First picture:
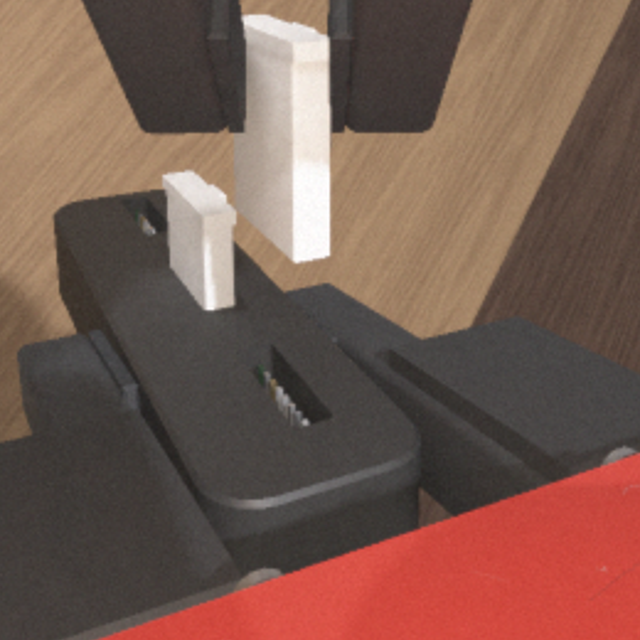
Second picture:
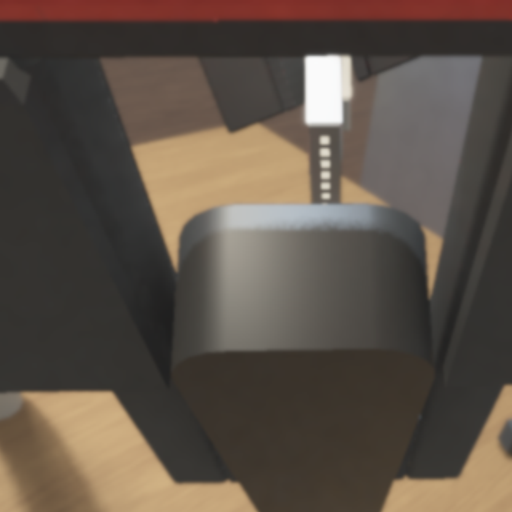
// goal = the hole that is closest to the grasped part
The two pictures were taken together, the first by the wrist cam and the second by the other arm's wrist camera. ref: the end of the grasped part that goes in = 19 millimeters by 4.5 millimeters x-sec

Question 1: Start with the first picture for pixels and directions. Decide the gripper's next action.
It's lined up and straight, so push it straight in.
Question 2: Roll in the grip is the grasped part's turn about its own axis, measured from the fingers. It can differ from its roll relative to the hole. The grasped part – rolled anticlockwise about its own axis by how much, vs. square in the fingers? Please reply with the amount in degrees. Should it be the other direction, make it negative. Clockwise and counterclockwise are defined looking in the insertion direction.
25
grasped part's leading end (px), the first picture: (279, 232)
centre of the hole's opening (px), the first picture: (281, 381)
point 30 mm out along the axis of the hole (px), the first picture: (278, 152)
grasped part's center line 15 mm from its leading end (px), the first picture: (278, 110)
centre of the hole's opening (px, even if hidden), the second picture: (327, 309)
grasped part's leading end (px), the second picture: (325, 180)
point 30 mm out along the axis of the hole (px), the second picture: (324, 121)
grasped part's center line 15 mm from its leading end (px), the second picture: (324, 93)
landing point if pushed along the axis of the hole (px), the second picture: (327, 309)
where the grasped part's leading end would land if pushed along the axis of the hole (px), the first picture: (281, 381)
